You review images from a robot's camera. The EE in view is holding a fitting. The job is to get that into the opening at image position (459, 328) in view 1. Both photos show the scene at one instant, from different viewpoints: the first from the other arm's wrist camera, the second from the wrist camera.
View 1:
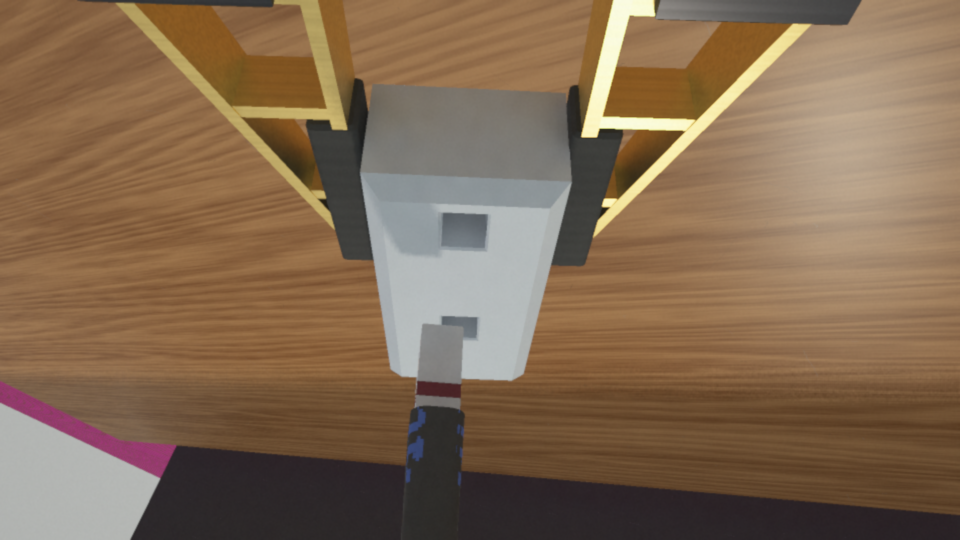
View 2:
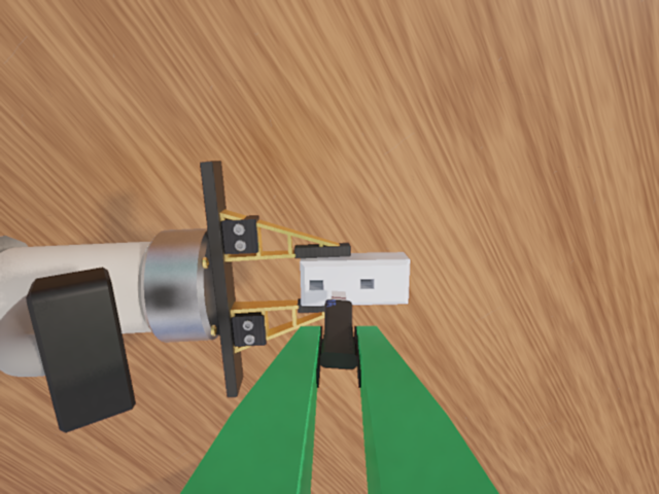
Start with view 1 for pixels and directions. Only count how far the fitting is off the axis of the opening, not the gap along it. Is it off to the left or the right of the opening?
left
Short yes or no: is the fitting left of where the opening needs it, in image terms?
Yes
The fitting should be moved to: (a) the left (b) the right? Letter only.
b
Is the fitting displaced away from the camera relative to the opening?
No
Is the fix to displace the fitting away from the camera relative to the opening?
Yes
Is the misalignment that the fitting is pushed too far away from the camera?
No
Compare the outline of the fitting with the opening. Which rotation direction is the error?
Clockwise
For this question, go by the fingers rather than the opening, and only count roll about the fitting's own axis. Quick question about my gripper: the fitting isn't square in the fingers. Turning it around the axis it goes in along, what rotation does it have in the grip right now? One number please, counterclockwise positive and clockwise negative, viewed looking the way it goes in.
-4°
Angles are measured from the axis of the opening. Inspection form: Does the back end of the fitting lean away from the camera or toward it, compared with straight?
The back end leans 3° toward the camera.
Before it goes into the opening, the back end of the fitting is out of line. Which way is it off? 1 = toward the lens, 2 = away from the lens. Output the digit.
1
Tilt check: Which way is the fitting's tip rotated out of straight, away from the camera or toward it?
The tip is rotated 3° away from the camera.
